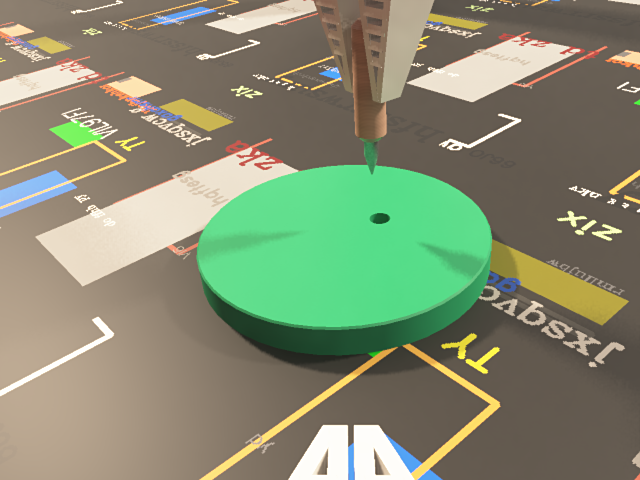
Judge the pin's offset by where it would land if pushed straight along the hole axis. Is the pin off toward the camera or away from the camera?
toward the camera
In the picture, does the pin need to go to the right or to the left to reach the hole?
It needs to go to the right.
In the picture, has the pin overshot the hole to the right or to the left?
It has overshot to the left.
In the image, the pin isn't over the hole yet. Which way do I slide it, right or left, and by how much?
Right, 2 mm
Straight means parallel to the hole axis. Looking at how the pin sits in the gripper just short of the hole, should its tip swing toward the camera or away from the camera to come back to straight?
Its tip should swing 2° away from the camera.
